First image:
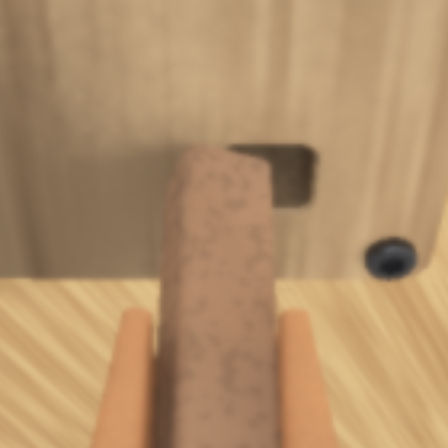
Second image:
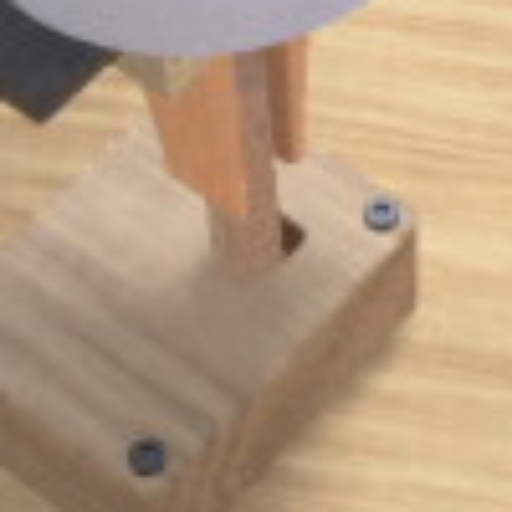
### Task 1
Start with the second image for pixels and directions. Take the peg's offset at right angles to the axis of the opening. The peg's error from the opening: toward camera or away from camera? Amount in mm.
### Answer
Toward camera, 4.0 mm.
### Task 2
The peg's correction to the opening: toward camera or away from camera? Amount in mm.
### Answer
Away from camera, 4.0 mm.
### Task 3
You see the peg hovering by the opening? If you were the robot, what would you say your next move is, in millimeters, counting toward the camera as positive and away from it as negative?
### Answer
-4.0 mm
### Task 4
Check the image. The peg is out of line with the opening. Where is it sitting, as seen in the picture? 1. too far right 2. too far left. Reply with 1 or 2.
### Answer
2
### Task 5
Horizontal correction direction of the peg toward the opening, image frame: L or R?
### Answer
R
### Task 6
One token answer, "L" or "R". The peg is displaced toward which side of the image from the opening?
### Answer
L
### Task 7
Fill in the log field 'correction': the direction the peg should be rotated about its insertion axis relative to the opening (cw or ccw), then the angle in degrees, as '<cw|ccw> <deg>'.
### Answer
ccw 18
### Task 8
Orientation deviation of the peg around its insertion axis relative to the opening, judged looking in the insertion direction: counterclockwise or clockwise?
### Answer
clockwise
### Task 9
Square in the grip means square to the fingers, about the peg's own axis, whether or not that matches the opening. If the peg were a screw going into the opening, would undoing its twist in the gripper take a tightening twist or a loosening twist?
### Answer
It would take a loosening twist of 18 degrees.
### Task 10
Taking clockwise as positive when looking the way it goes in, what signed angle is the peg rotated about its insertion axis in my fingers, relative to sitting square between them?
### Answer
18°
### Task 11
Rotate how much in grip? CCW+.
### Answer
+18°
